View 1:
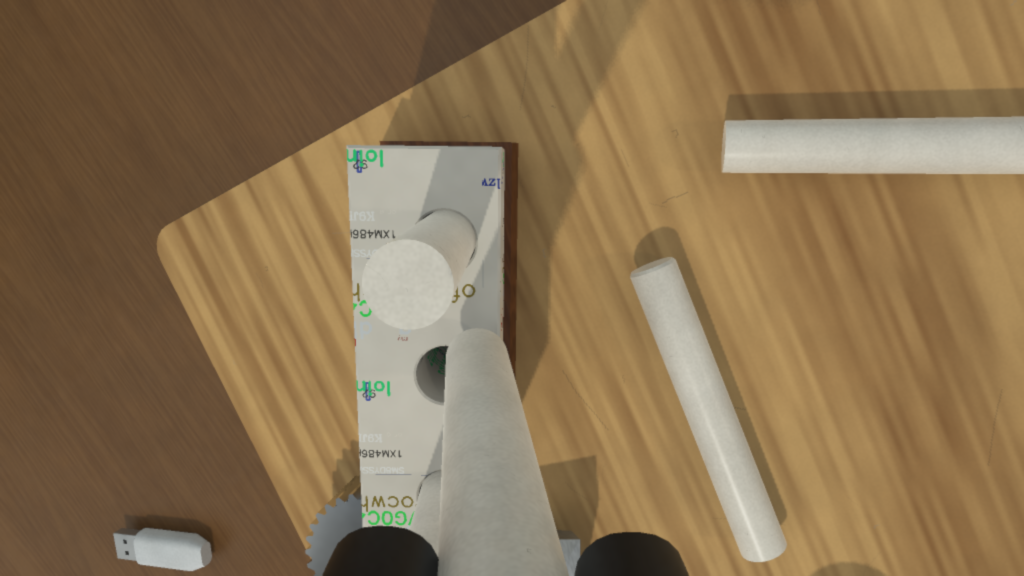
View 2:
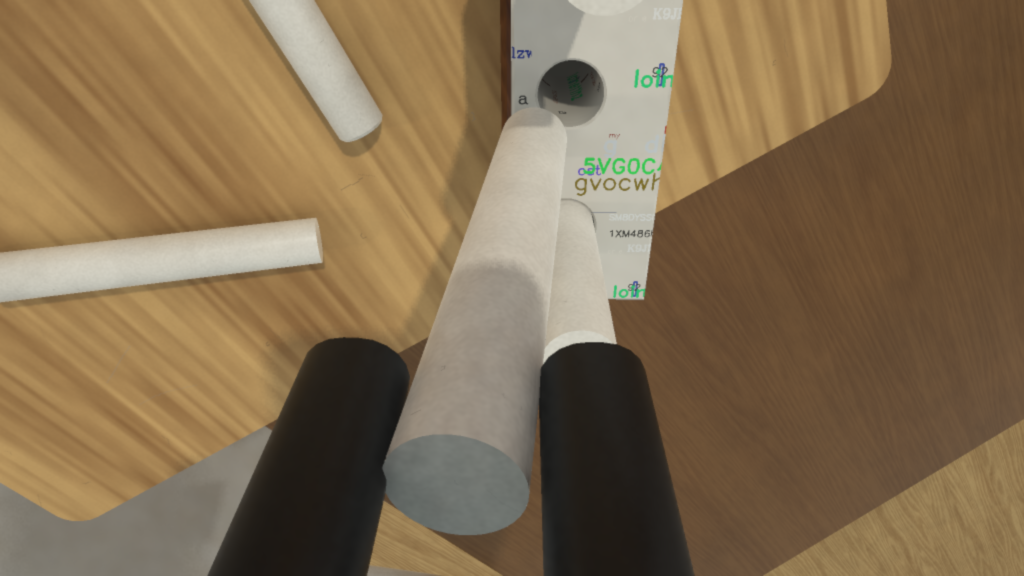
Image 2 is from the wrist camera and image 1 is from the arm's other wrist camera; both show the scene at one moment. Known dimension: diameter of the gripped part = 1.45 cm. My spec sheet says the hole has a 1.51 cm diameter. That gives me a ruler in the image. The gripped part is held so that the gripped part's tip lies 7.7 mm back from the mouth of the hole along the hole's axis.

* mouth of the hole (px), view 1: [445, 375]
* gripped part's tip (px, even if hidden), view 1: [476, 356]
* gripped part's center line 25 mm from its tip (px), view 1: [481, 394]
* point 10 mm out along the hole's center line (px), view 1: [441, 389]
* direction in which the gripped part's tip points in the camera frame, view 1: [-0.09, -0.21, 0.97]
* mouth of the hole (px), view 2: [570, 95]
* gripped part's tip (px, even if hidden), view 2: [534, 138]
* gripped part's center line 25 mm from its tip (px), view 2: [523, 184]
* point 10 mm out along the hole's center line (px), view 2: [573, 108]
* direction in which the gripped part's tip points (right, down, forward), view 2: [0.11, -0.55, 0.83]
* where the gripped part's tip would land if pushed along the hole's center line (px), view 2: [534, 126]
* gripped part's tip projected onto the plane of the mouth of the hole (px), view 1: [478, 347]

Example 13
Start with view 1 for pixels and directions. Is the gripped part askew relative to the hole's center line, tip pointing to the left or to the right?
left

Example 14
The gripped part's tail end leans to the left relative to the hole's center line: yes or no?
no

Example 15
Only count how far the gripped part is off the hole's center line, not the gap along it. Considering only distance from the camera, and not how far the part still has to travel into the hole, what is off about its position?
It is too close to the camera

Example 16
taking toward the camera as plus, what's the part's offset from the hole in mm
+9.1 mm

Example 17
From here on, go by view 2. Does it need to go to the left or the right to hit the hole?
right

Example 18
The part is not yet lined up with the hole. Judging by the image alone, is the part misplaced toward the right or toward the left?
Toward the left
